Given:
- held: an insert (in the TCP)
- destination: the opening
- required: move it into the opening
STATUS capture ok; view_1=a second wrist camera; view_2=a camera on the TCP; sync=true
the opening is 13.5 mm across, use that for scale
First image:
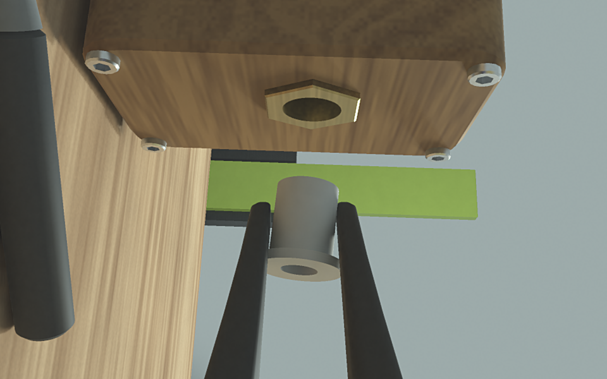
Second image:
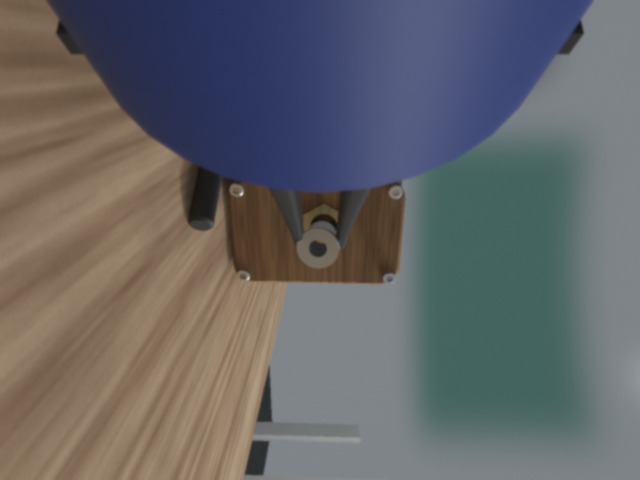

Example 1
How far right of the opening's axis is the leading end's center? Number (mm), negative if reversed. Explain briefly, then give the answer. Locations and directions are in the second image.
Leading end at [322, 235], opening at [323, 226]
Gap along the axis ≈ 19.9 mm
Pushed straight in, it lands at [323, 219]
Its miss has a component of 0.9 px left
Scale that way ≈ 2.01 px/mm
Offset = 0.9 / 2.01 = 0.4 mm
=> -0.4
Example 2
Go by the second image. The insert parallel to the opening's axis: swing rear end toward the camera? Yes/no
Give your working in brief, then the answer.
Leading end at [322, 235]
10 mm back along its center line: [319, 242]
If it were straight, that would be at [321, 244]
The difference has a component of 1.7 px toward the camera
At about 2.09 px/mm, that's 1.7 / 2.09 = 0.8 mm
Its rear end leans asin(0.8 / 10) = 5° that way, so its leading end points away from the camera
=> no
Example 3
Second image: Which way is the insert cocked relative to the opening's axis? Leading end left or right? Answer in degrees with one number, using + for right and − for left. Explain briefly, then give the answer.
Leading end at [322, 235]
10 mm back along its center line: [319, 242]
If it were straight, that would be at [321, 244]
The difference has a component of 1.7 px left
At about 2.3 px/mm, that's 1.7 / 2.3 = 0.7 mm
Its rear end leans asin(0.7 / 10) = 4° that way, so its leading end points right
=> 4
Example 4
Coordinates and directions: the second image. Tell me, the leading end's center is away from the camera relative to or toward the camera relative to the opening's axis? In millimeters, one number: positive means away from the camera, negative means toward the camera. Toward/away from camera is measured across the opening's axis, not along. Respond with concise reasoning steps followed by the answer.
The second image: leading end at [322, 235], opening at [323, 226]
The first image: leading end at [308, 188], opening at [311, 110]
Let g be the gap along the axis, d the offset away from the second image's camera, and s the offset to the right in the second image
s ≈ -0.5 mm
In the second image it looks 4.0 mm out along the axis: 0.38 g + 0.92 d = 4.0
In the first image it looks 16.6 mm out along the axis: 0.92 g + 0.4 d + 0.03 s = 16.6
Solving: g = 19.7 mm, d = -3.8 mm
=> -3.8
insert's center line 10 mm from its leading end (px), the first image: [303, 232]
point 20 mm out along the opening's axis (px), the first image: [308, 194]
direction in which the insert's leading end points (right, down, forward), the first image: [0.10, -0.92, 0.37]
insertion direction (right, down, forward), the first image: [0.04, -0.96, 0.29]
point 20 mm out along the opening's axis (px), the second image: [322, 243]
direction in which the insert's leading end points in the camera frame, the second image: [0.10, -0.33, 0.94]
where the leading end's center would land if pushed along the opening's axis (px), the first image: [311, 102]
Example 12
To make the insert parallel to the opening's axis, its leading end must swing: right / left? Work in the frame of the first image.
left
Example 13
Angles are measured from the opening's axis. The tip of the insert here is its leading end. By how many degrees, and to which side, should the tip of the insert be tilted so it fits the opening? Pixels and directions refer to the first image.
4° to the left
